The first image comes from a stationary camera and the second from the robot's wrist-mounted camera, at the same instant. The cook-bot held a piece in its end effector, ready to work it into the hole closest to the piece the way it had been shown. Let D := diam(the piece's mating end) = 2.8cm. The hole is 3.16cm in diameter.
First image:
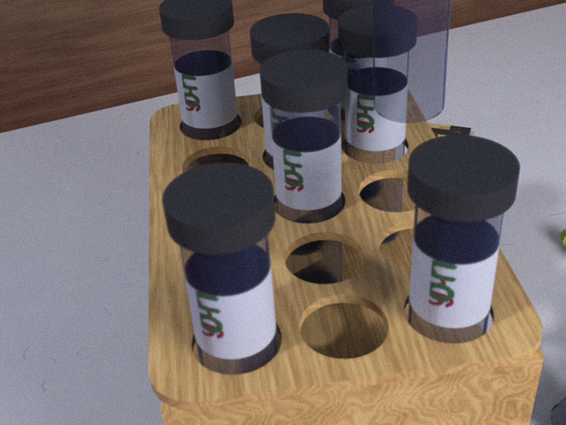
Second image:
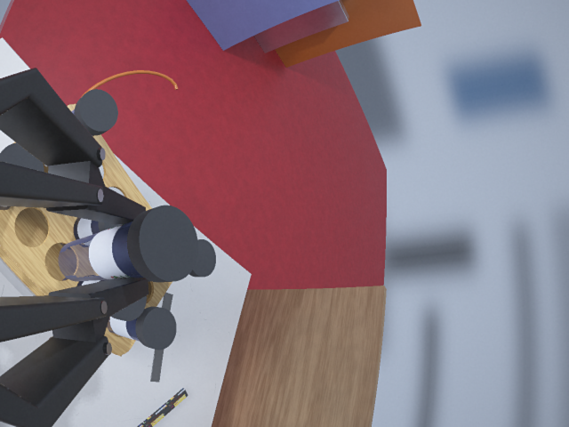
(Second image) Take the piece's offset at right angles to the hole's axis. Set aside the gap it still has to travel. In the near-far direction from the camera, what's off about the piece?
It's too near the camera.
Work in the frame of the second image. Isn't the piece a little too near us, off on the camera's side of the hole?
Yes
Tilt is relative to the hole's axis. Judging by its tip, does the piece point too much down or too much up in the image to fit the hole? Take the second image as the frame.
down
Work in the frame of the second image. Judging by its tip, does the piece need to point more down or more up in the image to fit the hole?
up
